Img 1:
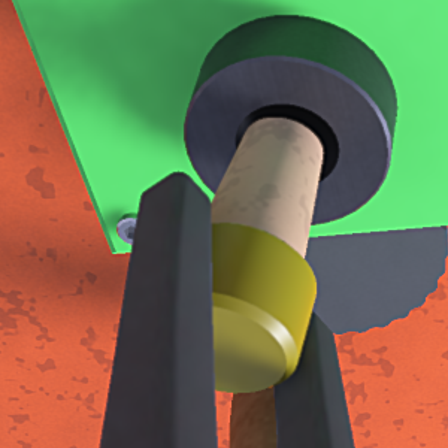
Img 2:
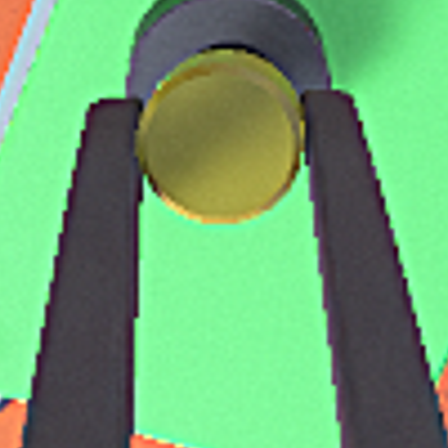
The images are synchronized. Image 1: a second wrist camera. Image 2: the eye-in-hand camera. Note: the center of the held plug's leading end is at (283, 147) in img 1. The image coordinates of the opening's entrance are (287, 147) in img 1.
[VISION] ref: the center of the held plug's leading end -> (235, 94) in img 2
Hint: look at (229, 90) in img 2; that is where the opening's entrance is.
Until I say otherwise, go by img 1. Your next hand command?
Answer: Tilt the held plug's back end 4 deg right and 10 deg closer to the camera, pivoting on its tip. Shift the held plug 1 mm farther from the camera. Then guide it straight in.
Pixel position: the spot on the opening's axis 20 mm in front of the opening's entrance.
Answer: (263, 250)
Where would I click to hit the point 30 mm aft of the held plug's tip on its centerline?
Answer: (221, 337)
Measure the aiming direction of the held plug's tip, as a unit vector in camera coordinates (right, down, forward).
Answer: [0.13, -0.75, 0.65]
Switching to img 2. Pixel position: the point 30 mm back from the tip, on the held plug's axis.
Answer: (221, 143)
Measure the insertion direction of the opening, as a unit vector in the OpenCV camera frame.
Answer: [-0.17, -0.35, 0.92]
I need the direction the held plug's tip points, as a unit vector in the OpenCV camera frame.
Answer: [-0.11, -0.19, 0.98]
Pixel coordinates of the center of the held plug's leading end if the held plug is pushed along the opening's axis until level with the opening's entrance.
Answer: (235, 91)
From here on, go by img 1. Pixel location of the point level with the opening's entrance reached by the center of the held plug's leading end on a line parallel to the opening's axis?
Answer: (284, 142)
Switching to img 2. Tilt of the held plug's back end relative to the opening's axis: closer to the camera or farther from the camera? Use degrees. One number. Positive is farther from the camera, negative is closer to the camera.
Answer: -10
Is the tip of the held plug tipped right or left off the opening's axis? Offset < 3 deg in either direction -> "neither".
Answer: right
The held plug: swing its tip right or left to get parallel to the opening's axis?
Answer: left
